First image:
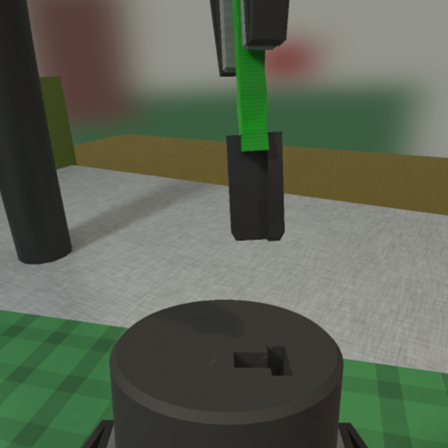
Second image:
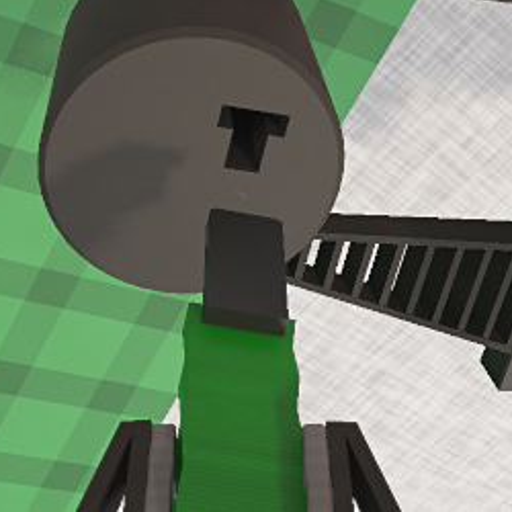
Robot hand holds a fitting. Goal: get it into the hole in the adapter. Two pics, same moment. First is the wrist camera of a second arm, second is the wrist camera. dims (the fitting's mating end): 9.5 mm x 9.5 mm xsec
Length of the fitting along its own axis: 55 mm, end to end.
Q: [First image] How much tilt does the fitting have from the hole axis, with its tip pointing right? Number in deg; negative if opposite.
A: 4
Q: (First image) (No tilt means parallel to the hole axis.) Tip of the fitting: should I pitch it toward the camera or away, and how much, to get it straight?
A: Away, 4°
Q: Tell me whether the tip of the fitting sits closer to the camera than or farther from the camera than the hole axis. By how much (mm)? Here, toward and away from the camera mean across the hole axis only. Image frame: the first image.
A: 3.2 mm farther
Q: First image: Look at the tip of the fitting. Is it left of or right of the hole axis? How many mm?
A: 1.6 mm left
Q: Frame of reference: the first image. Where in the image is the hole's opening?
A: (261, 359)
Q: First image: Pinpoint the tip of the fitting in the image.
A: (256, 238)
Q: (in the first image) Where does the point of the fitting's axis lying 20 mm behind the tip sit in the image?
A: (252, 130)
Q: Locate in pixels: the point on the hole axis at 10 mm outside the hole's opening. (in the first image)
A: (262, 312)
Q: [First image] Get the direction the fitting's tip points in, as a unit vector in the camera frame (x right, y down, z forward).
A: [0.05, 0.98, 0.17]
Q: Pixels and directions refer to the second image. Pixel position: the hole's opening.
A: (248, 140)
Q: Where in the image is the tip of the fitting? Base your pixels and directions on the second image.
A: (238, 237)
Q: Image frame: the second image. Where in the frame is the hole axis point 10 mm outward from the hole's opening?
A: (255, 175)
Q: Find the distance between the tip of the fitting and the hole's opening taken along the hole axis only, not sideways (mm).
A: 23.8
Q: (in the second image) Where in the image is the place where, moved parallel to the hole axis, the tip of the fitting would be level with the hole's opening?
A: (226, 144)
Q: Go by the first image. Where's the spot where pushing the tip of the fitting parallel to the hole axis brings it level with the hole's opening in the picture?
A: (253, 351)
